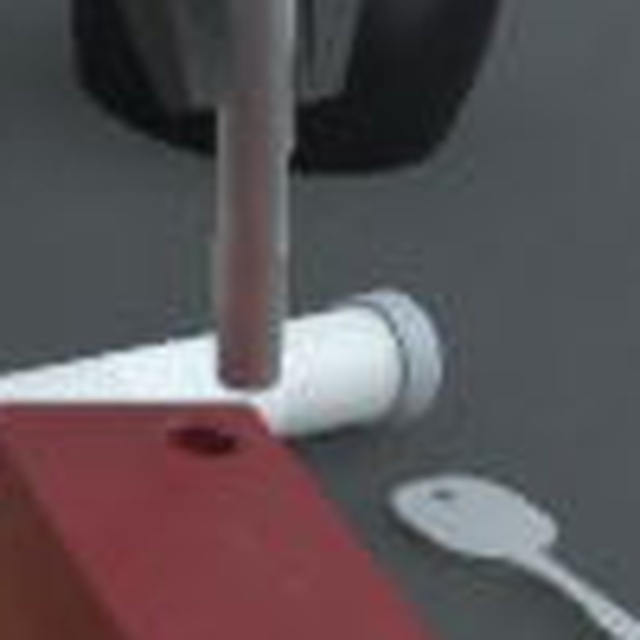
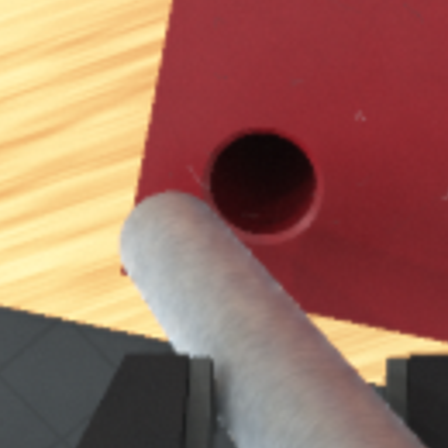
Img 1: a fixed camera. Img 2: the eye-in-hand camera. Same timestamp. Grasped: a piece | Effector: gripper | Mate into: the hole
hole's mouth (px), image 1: (202, 437)
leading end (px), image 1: (248, 373)
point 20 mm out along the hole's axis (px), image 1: (231, 300)
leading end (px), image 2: (171, 244)
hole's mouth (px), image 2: (262, 186)
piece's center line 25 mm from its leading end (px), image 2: (231, 322)
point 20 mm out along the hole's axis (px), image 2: (251, 262)
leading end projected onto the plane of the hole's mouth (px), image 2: (178, 217)
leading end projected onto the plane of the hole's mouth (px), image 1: (237, 421)
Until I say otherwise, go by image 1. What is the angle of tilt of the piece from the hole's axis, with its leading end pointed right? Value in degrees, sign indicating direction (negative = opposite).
9
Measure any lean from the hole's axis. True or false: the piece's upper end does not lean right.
true
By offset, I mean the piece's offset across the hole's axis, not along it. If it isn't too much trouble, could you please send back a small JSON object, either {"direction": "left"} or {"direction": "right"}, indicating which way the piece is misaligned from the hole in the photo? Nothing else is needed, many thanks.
{"direction": "right"}
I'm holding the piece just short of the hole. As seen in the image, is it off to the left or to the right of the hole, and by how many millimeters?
To the right, 4.0 mm
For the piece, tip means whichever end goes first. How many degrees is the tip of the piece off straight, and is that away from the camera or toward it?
13°, away from the camera
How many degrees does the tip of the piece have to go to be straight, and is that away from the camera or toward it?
13°, toward the camera
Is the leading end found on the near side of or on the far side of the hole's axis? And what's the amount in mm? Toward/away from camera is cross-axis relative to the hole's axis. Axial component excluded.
6.8 mm to the far side
